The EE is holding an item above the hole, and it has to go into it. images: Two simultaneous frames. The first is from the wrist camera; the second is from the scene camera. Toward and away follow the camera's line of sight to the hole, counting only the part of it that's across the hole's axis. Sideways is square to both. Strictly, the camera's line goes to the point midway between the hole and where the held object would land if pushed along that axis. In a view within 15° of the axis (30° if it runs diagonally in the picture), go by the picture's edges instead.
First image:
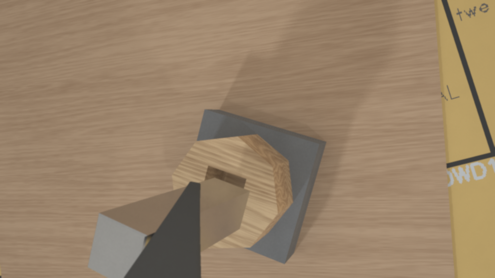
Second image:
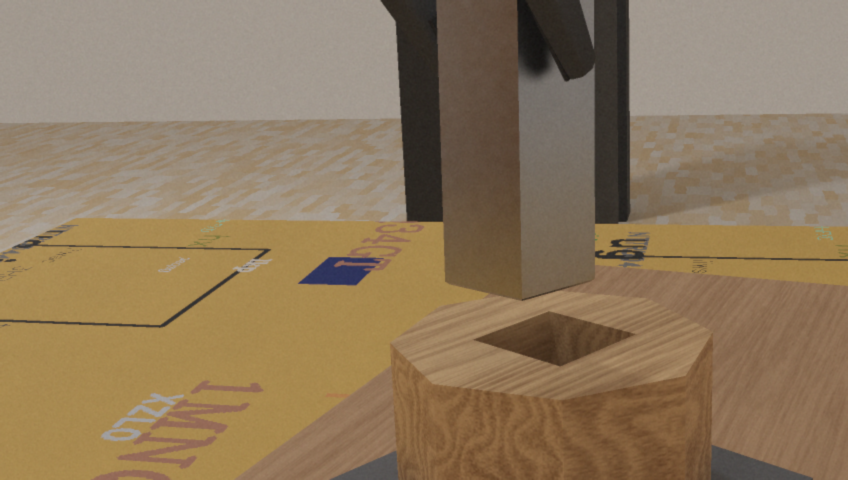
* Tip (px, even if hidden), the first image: x=227, y=202
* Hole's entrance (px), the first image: x=221, y=192
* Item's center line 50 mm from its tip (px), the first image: x=176, y=225
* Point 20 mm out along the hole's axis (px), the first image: x=206, y=198
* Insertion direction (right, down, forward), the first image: [0.34, -0.05, 0.94]
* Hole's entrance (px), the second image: x=554, y=336
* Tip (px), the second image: x=519, y=282
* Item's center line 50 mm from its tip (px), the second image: x=515, y=27
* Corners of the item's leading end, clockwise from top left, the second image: x=449, y=284, x=517, y=266, x=590, y=281, x=521, y=301
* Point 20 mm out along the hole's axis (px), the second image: x=552, y=243
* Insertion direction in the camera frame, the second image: [0.05, 0.97, 0.25]
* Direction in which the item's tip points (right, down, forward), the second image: [0.03, 0.98, 0.20]
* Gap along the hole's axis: 14.1 mm
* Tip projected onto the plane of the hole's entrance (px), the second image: x=521, y=349
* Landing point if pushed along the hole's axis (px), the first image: x=237, y=198
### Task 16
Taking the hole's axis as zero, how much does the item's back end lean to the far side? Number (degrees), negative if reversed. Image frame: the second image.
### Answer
3
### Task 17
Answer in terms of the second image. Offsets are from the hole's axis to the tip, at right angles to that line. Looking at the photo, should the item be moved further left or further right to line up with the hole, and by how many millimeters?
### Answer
Further right, 6.7 mm
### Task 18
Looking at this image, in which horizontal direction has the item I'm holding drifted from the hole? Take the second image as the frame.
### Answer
To the left.
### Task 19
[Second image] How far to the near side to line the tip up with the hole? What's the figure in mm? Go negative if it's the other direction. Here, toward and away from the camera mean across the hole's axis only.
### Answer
-7.1
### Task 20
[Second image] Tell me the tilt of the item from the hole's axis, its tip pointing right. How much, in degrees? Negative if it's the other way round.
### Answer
-1
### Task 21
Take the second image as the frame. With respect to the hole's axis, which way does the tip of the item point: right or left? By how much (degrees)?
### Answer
Left, 1°
